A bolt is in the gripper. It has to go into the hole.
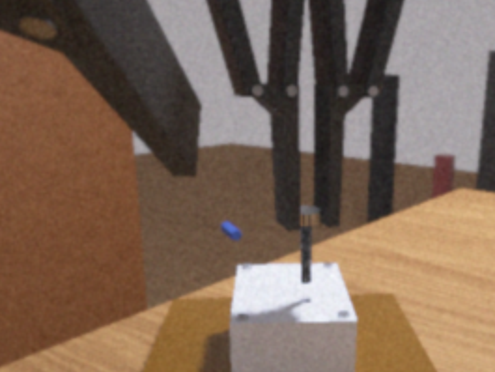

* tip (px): (306, 282)
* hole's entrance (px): (304, 299)
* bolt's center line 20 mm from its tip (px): (306, 245)
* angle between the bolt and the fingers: 5°
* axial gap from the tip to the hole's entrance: 10.1 mm
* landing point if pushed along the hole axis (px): (305, 300)
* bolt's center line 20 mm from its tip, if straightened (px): (306, 244)
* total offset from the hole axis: 1.5 mm
